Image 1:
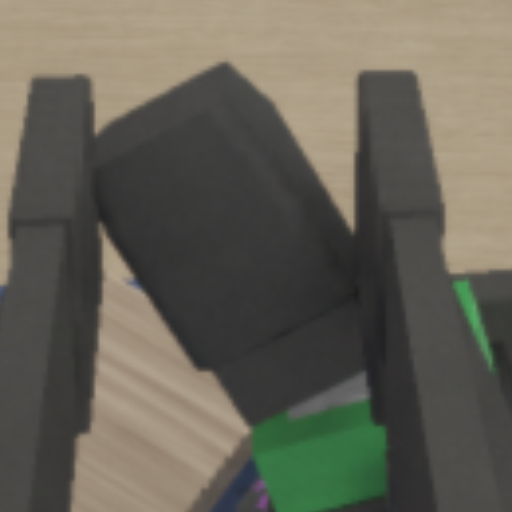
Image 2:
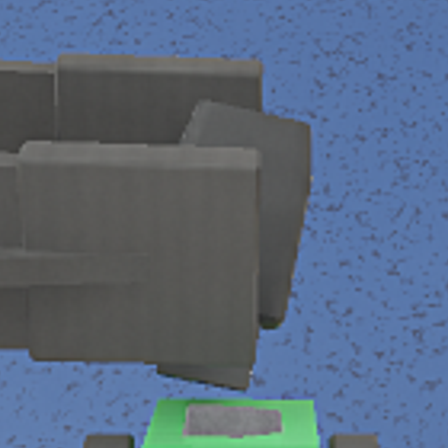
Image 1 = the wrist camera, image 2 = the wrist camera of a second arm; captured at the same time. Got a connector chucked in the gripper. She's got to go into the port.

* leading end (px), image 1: (321, 369)
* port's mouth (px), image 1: (363, 364)
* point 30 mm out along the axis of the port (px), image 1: (273, 120)
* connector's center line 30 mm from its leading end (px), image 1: (161, 120)
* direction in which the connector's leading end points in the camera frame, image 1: [0.49, 0.82, 0.30]
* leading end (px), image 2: (202, 383)
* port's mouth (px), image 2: (233, 420)
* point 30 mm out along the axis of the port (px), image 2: (235, 153)
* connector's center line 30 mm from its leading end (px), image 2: (252, 128)
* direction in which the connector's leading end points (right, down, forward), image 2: [-0.19, 0.98, 0.01]
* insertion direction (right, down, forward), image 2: [-0.02, 0.97, 0.24]
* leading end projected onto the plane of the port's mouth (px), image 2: (202, 413)
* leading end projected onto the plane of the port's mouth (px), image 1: (331, 396)
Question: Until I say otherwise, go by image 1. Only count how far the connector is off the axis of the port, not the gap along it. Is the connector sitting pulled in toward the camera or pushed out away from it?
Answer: Pulled in toward the camera, 3.1 mm.
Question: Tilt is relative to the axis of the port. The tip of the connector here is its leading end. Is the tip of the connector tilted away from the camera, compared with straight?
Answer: No
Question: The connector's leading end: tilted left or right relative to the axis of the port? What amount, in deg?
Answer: right, 10.7°
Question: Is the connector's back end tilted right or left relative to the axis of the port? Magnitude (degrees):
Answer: left, 10.7°
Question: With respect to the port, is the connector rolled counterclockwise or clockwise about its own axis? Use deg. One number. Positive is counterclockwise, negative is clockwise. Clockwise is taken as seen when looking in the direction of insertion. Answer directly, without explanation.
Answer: 0.8
